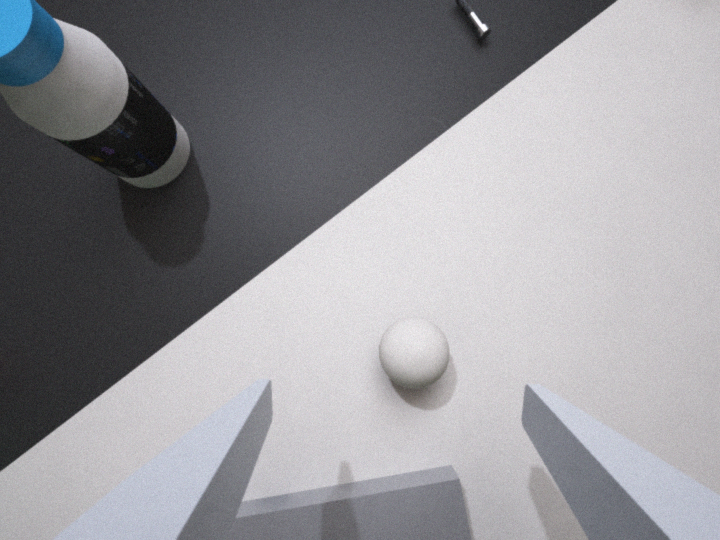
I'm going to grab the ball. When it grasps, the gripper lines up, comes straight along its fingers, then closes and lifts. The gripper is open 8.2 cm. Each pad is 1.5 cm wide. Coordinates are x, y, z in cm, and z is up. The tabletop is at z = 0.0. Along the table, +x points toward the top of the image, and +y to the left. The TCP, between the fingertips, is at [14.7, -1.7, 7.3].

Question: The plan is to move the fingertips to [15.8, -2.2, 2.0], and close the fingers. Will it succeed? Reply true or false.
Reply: true

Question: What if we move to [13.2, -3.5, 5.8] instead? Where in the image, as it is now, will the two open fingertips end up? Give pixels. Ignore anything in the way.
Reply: [331, 431] and [561, 436]

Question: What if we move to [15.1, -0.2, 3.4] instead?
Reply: [260, 370] and [451, 373]

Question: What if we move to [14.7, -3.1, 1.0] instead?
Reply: [331, 373] and [499, 376]
